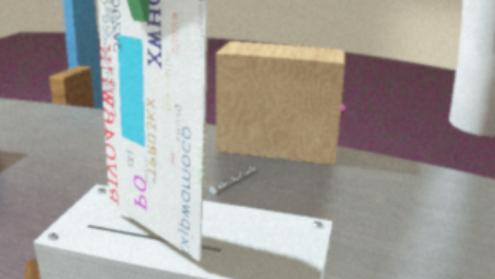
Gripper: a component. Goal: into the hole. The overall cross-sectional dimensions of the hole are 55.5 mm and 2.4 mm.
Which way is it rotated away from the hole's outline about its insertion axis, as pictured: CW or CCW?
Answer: CW
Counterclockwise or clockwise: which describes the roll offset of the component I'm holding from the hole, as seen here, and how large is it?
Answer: Clockwise, 29°.
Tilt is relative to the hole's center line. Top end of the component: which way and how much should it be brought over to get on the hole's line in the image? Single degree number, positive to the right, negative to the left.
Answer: -2°
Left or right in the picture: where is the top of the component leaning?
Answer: Right
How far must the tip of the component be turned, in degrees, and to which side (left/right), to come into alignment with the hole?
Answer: 2 degrees, right
